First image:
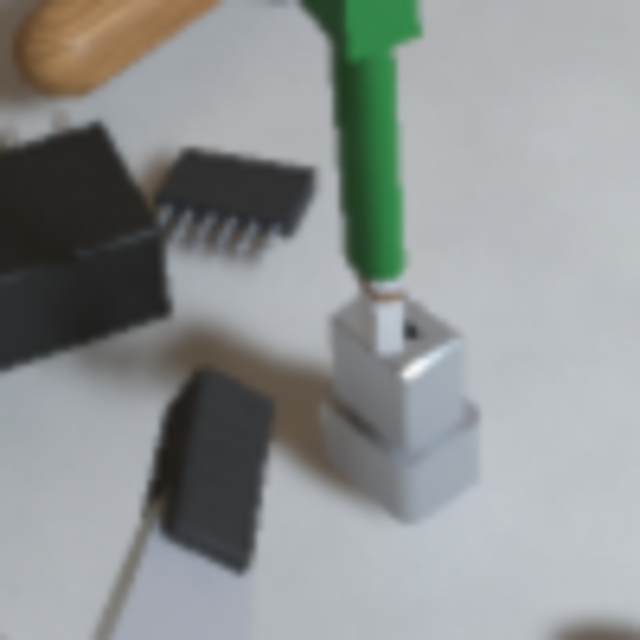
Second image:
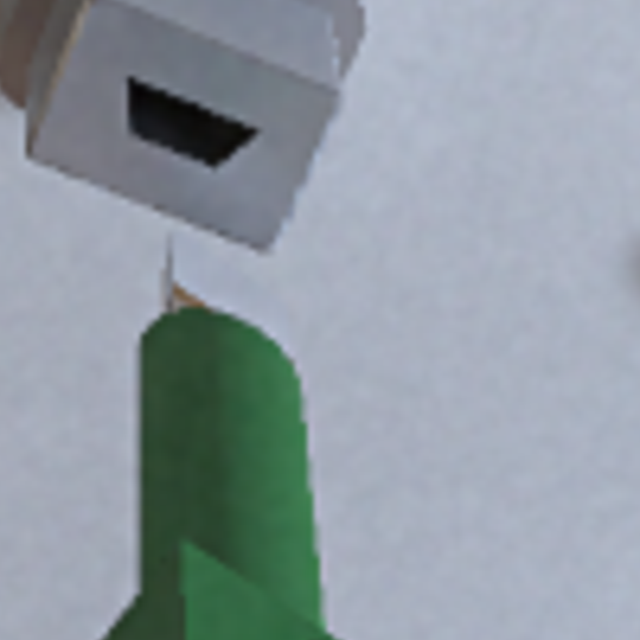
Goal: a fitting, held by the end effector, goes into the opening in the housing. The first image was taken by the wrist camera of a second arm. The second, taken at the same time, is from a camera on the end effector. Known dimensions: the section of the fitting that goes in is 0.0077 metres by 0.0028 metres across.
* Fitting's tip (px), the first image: (379, 338)
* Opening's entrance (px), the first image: (395, 324)
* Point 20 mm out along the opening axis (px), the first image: (389, 205)
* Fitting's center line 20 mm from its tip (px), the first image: (371, 215)
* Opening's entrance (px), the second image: (183, 127)
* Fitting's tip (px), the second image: (215, 283)
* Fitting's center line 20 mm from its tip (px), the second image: (222, 429)
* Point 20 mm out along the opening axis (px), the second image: (190, 260)
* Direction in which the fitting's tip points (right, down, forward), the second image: [-0.01, -0.52, 0.85]
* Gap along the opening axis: 4.7 mm
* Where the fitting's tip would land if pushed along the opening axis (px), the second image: (213, 252)
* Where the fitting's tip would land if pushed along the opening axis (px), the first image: (381, 365)

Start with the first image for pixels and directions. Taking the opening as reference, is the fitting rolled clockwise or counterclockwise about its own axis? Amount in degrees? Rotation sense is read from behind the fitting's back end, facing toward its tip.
13 degrees clockwise

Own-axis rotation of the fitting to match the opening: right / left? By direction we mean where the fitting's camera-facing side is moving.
Right

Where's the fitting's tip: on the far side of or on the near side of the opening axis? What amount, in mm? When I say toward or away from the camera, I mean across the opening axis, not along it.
7.1 mm to the near side

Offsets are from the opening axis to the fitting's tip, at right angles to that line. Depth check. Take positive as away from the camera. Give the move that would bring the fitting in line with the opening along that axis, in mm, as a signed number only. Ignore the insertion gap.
+7.1

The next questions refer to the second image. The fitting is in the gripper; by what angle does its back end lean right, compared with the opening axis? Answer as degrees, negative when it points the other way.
0
